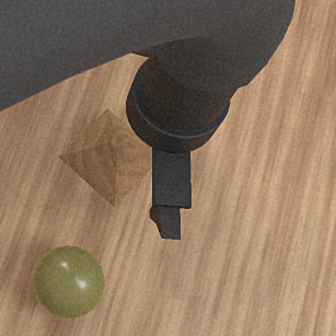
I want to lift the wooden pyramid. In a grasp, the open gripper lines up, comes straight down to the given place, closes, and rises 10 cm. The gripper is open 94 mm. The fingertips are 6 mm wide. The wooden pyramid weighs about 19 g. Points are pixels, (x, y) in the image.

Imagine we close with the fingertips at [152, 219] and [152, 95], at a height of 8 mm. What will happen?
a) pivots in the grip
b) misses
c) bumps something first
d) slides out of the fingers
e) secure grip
d
